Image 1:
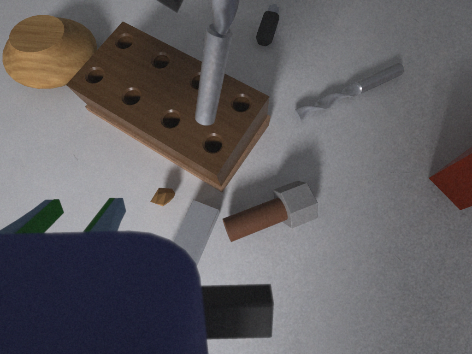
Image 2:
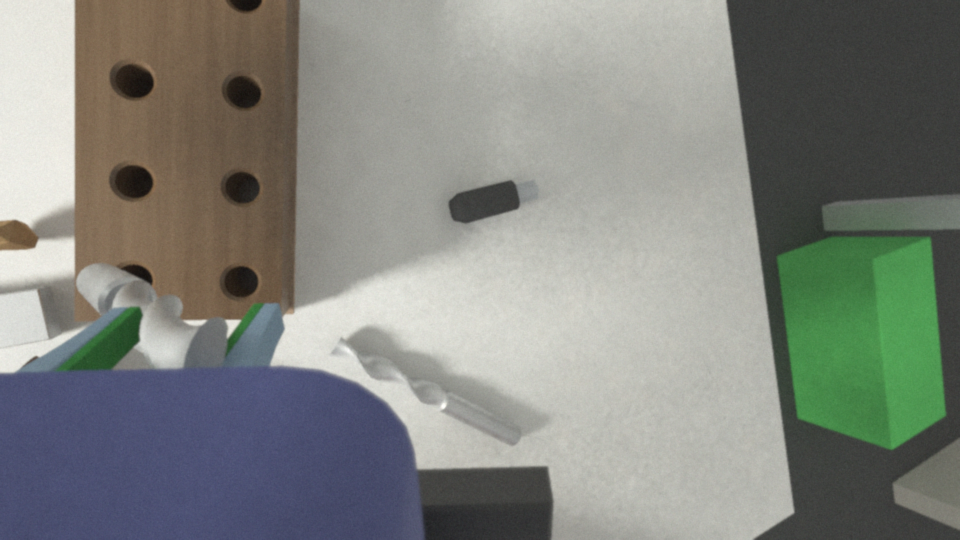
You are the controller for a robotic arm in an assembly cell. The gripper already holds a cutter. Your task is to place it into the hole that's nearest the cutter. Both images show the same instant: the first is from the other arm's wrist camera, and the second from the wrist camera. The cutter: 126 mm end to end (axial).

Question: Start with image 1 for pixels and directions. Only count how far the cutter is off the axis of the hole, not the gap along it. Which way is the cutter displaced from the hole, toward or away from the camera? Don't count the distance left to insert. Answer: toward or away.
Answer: away
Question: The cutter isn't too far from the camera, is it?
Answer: Yes, it is.
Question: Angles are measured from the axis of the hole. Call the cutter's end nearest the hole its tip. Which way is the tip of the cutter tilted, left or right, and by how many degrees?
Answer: Left, 21 degrees
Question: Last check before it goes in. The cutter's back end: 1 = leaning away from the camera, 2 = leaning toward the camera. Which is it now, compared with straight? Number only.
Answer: 1
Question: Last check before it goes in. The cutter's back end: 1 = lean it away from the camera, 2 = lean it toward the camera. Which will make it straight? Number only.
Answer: 2
